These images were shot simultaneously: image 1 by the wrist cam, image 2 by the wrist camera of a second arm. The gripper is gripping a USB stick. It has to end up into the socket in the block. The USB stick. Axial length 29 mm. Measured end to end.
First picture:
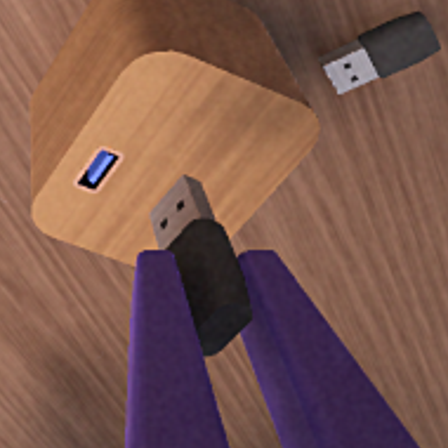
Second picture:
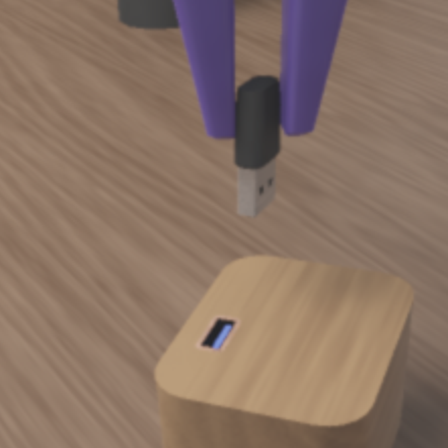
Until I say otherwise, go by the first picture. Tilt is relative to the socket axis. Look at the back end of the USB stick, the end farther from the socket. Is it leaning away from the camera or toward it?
Toward it

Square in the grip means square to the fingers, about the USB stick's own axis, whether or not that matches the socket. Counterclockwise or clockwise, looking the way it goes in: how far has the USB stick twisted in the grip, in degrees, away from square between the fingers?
clockwise, 30 degrees

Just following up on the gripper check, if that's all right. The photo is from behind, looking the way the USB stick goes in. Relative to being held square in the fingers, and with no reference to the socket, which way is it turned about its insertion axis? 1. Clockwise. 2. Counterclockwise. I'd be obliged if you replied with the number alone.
1

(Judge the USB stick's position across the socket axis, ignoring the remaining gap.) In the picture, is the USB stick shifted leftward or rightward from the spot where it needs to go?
It's shifted rightward.

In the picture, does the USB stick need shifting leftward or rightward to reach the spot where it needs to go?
It needs shifting leftward.

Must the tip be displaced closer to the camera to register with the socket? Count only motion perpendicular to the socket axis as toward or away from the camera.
No

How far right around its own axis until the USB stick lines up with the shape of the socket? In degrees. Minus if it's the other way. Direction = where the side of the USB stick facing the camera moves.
-5

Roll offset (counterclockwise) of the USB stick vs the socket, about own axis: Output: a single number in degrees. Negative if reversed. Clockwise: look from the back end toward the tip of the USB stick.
-5

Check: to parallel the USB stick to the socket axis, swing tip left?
No

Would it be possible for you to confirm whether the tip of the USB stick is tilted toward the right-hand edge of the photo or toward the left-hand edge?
It is tilted toward the left-hand edge.
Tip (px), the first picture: [174, 197]
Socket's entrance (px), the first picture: [98, 170]
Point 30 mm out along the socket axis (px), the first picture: [112, 279]
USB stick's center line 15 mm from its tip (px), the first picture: [194, 258]
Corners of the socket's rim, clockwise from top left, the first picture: [101, 148], [120, 156], [94, 190], [76, 183]
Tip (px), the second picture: [257, 207]
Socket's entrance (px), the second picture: [218, 333]
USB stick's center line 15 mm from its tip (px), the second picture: [257, 146]
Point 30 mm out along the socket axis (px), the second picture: [212, 222]
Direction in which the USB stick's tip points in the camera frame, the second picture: [0.03, 0.81, 0.58]
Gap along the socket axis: 24.1 mm
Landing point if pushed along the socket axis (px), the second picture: [258, 292]
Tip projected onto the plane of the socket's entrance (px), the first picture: [153, 116]

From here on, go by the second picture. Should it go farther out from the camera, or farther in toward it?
Farther in toward the camera, 17.7 mm.

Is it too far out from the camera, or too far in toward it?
Too far out from the camera, 17.7 mm.
